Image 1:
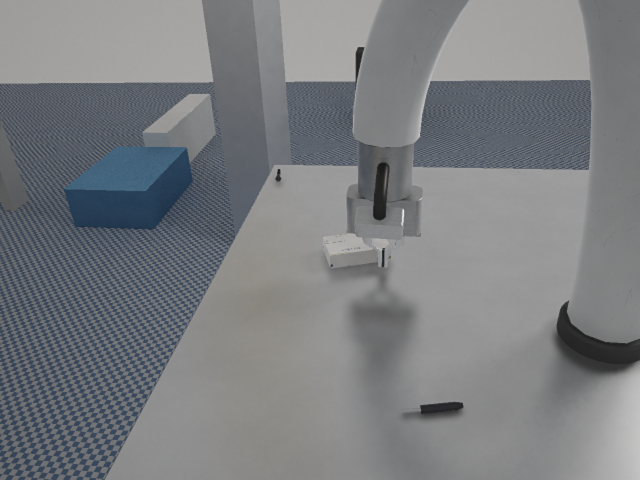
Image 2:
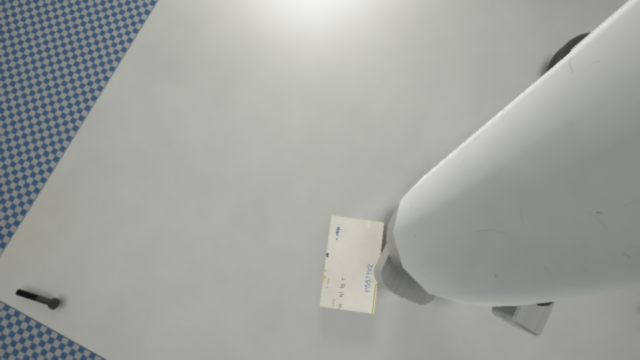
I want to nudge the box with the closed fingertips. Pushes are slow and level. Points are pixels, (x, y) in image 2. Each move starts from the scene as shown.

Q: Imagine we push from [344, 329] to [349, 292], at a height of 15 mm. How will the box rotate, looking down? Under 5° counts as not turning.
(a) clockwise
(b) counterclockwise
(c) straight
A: c

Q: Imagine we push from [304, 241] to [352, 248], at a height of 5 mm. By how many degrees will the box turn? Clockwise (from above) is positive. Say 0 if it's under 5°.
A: 28

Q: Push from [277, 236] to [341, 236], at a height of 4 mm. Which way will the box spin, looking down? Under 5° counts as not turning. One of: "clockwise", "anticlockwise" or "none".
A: clockwise
